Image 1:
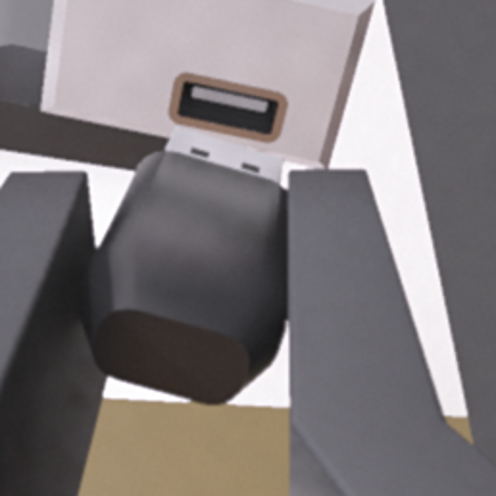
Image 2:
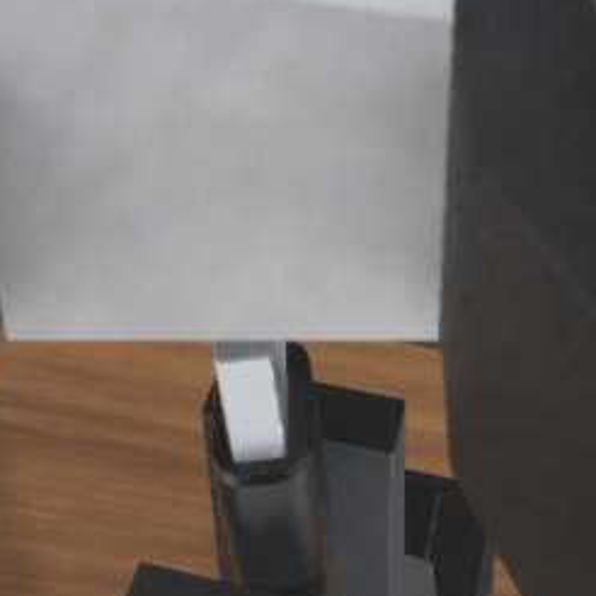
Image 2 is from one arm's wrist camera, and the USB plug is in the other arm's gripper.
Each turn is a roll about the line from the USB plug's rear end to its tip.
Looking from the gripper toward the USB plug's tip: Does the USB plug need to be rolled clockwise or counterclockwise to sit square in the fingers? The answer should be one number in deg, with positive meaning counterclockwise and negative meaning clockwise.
17

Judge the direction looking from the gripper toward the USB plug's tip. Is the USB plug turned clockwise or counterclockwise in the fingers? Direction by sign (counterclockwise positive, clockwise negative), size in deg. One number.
-17
